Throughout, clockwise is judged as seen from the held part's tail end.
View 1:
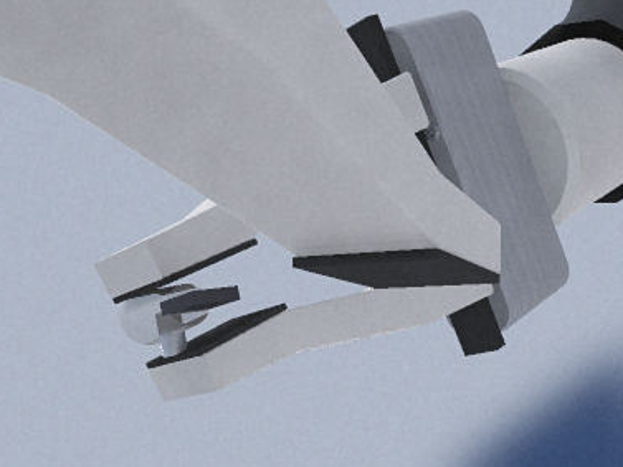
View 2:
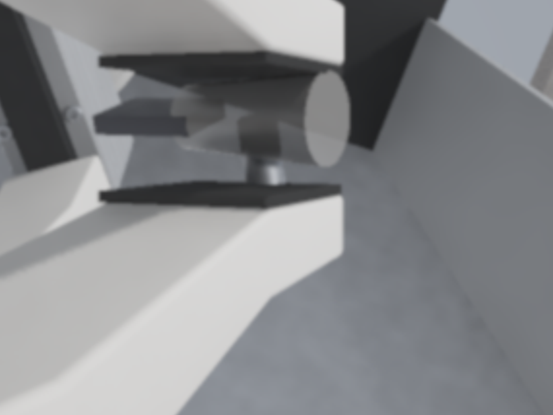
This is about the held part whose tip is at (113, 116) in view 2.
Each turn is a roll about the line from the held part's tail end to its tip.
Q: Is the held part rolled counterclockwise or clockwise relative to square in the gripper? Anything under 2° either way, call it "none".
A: Counterclockwise
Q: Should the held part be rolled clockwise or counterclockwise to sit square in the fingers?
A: Clockwise
